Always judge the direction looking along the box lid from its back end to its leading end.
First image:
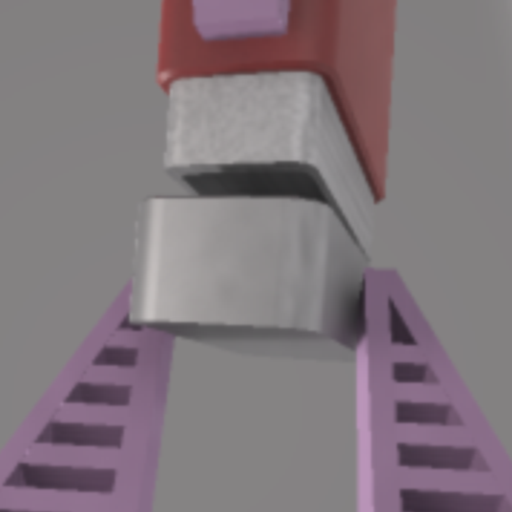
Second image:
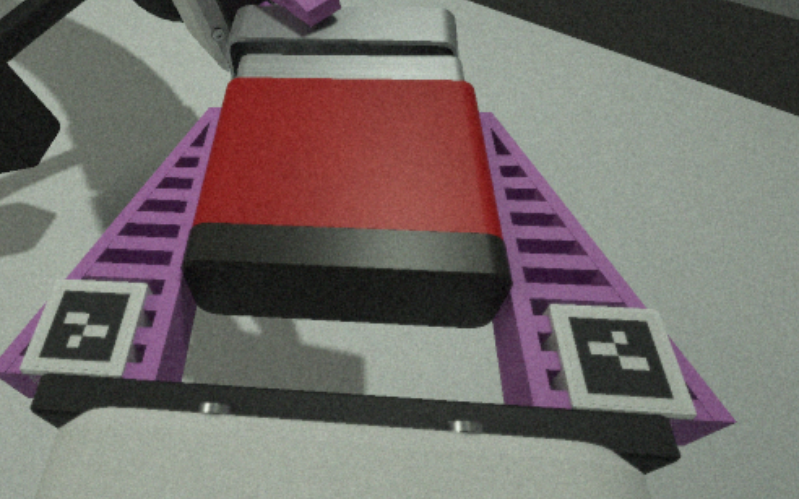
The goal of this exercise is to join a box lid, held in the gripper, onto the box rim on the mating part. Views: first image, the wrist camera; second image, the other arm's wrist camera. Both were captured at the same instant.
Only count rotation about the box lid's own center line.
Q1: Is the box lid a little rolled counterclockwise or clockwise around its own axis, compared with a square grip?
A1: Counterclockwise
